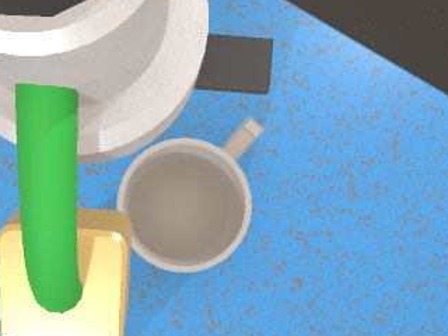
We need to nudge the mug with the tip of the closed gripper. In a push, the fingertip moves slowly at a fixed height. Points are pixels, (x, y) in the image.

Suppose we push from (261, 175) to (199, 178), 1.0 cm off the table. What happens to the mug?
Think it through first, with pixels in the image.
In the image, it goes mostly left.
The center of mass is at (186, 200).
The push's line passes above the center of mass.
Pushing left, above the center of mass, turns it counterclockwise.
Answer: It slides, and turns counterclockwise by about 15° (seen from above).
